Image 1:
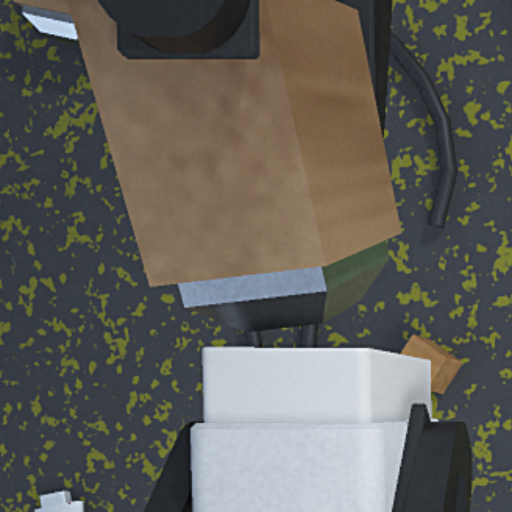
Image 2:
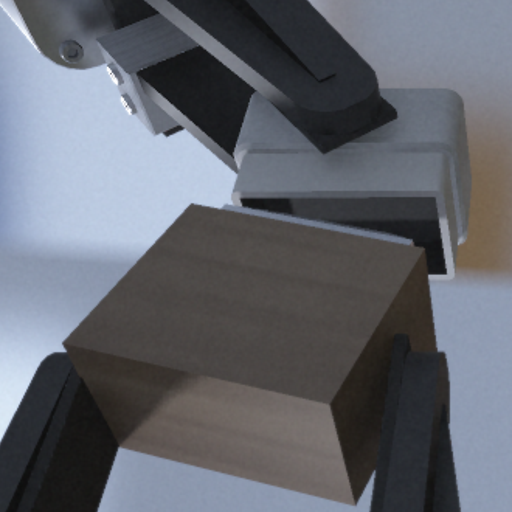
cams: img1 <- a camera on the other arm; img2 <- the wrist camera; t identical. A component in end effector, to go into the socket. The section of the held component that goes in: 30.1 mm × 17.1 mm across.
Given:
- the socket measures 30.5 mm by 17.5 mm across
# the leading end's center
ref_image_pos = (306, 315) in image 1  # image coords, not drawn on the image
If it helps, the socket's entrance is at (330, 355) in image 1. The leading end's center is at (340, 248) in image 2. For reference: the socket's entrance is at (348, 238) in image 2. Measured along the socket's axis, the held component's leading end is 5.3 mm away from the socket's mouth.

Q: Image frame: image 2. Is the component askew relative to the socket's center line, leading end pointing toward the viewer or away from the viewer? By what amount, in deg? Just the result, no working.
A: 1° away
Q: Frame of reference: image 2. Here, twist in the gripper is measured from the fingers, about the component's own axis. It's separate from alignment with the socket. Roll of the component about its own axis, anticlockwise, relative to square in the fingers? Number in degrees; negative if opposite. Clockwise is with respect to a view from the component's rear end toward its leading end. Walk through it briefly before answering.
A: Across its leading end, its midline runs from (290, 238) to (391, 258)
Square in the fingers, that would run from (290, 239) to (391, 257)
So it's rolled about 1° clockwise
Final answer: -1
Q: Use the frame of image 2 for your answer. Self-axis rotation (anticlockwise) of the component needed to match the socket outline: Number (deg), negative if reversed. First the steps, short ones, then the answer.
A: Across its leading end, its midline runs from (290, 238) to (391, 258)
Matched to the socket, that would run from (290, 238) to (391, 258)
So it's rolled about 0°
Final answer: 0
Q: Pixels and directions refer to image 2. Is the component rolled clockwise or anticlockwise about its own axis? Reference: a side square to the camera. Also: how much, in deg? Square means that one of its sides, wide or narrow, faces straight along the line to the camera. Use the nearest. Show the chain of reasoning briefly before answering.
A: Across its leading end, its midline runs from (290, 238) to (391, 258)
Square to the camera, that would run from (292, 214) to (386, 280)
So it's rolled about 35° anticlockwise
Final answer: 35° anticlockwise
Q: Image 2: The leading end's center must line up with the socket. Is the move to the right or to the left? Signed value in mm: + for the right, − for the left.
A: 0.9
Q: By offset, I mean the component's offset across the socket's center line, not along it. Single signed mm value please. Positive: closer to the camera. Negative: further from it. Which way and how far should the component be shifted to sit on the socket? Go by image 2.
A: -3.0
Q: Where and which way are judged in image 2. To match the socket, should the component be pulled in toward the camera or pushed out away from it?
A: Pushed out
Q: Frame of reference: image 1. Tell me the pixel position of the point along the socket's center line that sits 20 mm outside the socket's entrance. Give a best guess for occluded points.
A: (327, 204)
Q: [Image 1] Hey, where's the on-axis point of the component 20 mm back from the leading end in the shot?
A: (270, 160)
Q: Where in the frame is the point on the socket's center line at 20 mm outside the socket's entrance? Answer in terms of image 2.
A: (329, 333)
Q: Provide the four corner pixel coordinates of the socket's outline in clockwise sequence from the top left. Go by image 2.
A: (239, 198), (435, 197), (447, 274), (268, 275)
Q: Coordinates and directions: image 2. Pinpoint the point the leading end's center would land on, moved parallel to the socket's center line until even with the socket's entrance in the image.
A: (345, 224)
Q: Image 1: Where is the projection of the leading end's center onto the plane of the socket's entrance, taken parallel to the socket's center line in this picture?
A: (307, 355)
